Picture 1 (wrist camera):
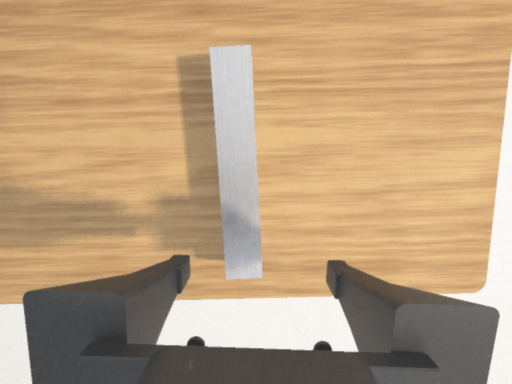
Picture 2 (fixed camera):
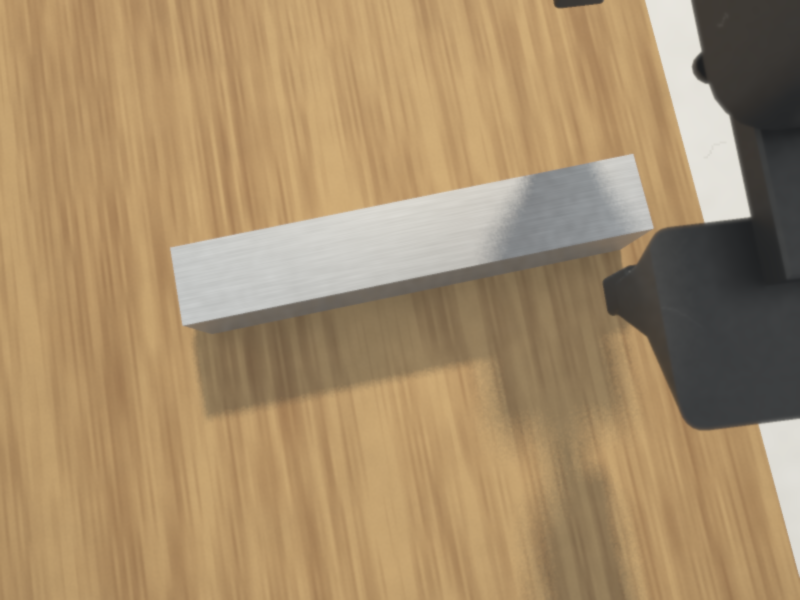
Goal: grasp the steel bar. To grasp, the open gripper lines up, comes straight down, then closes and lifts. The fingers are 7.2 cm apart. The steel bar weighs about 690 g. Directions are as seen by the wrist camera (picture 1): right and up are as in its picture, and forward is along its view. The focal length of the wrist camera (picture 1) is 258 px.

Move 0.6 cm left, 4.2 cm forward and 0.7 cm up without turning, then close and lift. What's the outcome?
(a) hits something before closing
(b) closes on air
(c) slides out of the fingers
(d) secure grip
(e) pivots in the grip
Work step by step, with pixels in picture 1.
Open fingertips: [197, 239] and [301, 242]
Their height above the table: 1.0 cm
Way in: clear.
The fingers overlap it by 1.8 cm from their tips.
Width at the pads: 2.4 cm
Once gripped, the pads press on it about 5° from head-on.
Weight: about 690 g
Center of mass: [239, 168], 5.0 cm horizontally from the middle of where it's gripped
That's more twist than the pads can resist.
Answer: e

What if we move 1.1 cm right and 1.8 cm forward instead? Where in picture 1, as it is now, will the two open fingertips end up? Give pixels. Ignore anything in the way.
[217, 257] and [336, 262]

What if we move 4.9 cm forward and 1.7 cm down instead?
[207, 270] and [307, 273]

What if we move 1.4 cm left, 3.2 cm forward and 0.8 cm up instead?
[181, 240] and [291, 243]

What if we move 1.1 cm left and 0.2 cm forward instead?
[170, 265] and [304, 270]

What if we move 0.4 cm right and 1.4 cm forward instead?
[203, 259] and [326, 263]

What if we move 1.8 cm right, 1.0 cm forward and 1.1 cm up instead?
[226, 242] and [352, 247]

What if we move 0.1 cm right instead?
[192, 266] and [328, 271]
